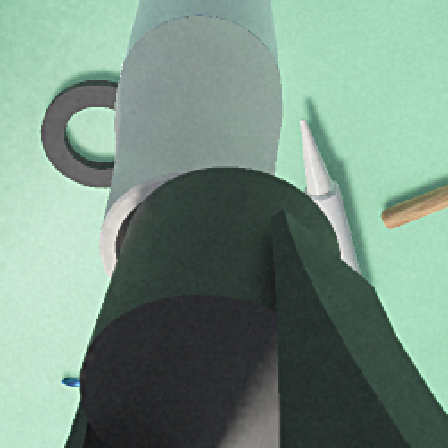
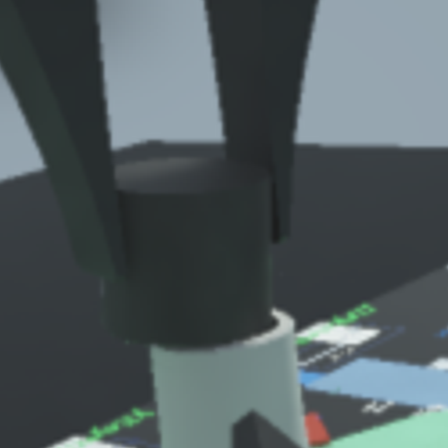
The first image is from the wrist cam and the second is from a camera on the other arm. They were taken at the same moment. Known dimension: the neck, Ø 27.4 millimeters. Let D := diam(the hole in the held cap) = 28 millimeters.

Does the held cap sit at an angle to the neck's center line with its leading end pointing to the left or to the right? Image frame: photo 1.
Right
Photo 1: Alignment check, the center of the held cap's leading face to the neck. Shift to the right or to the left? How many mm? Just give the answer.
6.3 mm left
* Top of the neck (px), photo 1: (189, 251)
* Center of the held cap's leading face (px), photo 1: (232, 258)
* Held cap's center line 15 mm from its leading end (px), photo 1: (222, 326)
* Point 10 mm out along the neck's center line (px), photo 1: (186, 295)
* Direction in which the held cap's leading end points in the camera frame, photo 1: [0.09, -0.47, 0.88]
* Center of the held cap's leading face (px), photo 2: (187, 320)
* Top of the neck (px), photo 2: (220, 327)
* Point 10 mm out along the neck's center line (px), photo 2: (214, 276)
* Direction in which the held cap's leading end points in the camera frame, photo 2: [0.03, 0.97, 0.23]
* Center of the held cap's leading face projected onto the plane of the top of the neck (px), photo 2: (188, 328)
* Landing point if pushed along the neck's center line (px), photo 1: (231, 252)
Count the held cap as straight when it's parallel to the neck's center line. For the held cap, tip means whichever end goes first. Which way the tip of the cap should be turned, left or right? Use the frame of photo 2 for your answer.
It should be turned to the right.
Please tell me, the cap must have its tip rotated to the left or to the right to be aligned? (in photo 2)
To the right.
